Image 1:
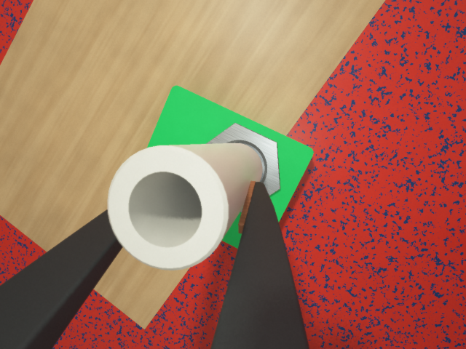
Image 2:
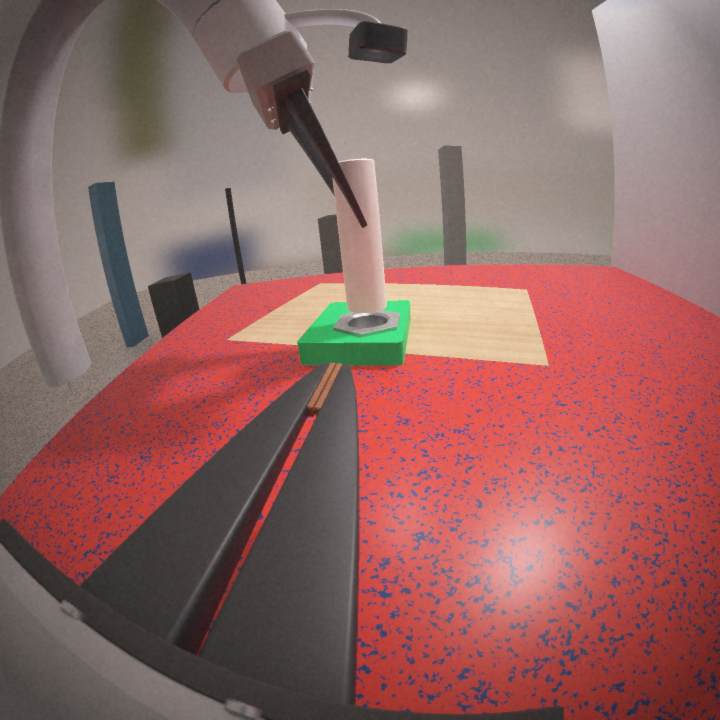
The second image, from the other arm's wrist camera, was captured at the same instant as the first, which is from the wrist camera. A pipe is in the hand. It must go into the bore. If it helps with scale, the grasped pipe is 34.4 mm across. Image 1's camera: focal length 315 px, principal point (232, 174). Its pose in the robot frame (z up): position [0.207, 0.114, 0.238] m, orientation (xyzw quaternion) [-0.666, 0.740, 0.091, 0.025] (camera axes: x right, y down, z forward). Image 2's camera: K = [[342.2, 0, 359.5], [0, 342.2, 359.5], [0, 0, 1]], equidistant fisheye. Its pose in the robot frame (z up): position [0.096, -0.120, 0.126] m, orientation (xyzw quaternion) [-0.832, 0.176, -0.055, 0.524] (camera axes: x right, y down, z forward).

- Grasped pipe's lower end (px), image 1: (236, 169)
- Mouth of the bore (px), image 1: (238, 168)
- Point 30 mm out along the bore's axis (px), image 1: (231, 172)
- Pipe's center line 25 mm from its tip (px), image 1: (229, 173)
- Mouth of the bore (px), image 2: (367, 319)
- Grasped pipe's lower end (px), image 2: (366, 306)
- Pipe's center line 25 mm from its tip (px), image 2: (364, 278)
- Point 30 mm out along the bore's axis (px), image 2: (364, 286)
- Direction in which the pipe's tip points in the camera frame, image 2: [0.10, 0.89, 0.44]
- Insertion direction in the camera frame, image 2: [0.09, 0.89, 0.45]
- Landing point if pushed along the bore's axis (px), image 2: (368, 319)
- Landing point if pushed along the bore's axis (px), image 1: (238, 167)

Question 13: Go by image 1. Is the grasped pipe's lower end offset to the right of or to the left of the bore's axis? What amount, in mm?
0.0 mm
